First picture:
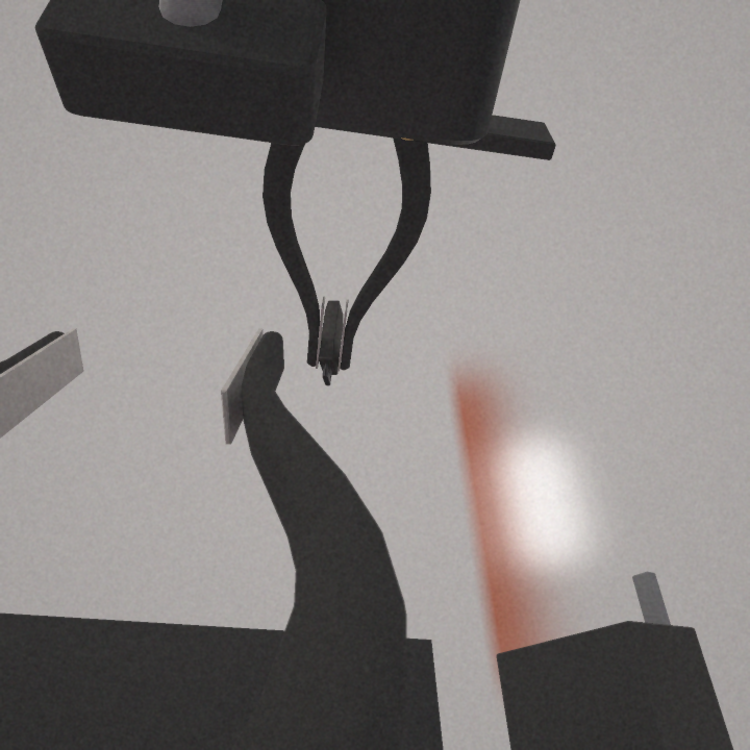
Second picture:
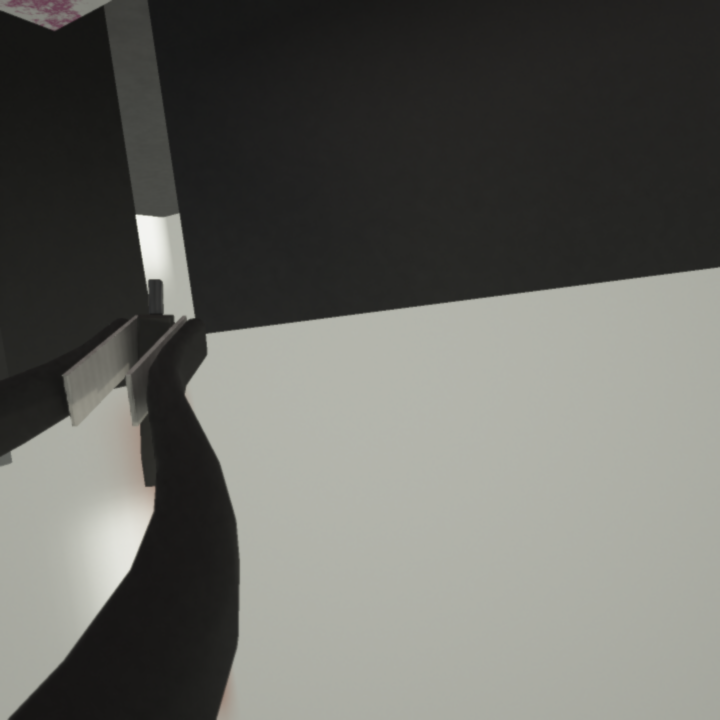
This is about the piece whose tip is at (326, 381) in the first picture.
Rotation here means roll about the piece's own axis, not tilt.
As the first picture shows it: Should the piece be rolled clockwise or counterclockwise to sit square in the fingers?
Clockwise

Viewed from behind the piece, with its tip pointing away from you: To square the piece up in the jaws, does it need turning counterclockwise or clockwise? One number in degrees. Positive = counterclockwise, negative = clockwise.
14.7

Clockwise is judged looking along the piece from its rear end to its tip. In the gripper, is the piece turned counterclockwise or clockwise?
Clockwise
